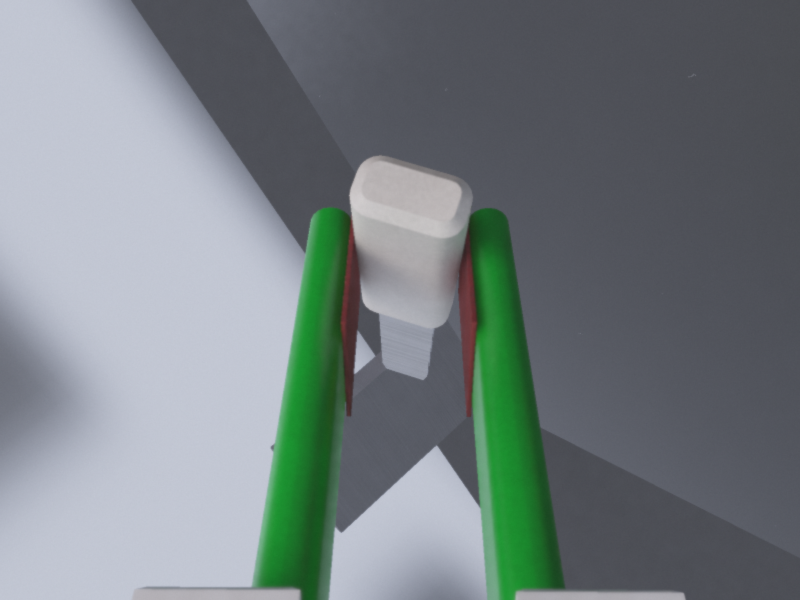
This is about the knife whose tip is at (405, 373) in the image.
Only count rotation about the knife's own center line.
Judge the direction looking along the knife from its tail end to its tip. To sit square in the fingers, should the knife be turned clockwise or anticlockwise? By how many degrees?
anticlockwise, 17°
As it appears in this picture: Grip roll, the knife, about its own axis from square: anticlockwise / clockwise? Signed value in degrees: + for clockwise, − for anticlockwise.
17
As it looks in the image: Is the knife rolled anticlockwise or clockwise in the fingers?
clockwise
